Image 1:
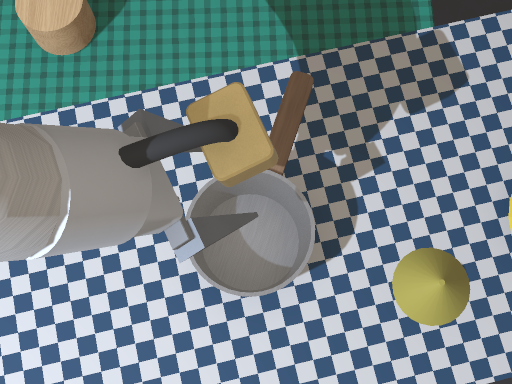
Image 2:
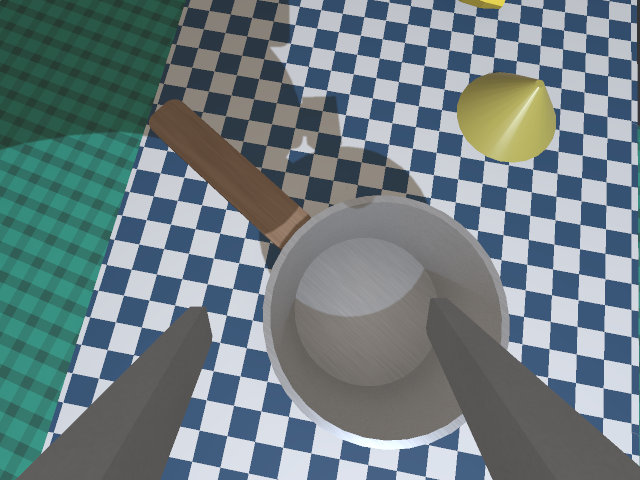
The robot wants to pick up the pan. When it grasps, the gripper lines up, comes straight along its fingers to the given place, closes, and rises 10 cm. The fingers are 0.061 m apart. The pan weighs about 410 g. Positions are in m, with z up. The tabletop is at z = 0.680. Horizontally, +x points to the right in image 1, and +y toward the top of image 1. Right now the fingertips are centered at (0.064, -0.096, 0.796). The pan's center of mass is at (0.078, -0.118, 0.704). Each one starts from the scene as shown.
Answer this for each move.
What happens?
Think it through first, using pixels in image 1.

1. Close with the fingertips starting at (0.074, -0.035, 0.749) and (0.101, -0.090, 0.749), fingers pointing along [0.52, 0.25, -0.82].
Open fingertips: (247, 128) and (278, 188)
Their height above the table: 0.069 m
Way in: clear.
Between the pads: nothing. They close 0.007 m short of it.
Answer: The fingers miss it, and close on air.

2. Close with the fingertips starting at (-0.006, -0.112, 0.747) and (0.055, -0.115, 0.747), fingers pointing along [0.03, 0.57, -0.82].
Open fingertips: (153, 214) and (225, 217)
Their height above the table: 0.067 m
Way in: clear.
Between the pads: nothing. They close 0.004 m short of it.
Answer: The fingers miss it, and close on air.
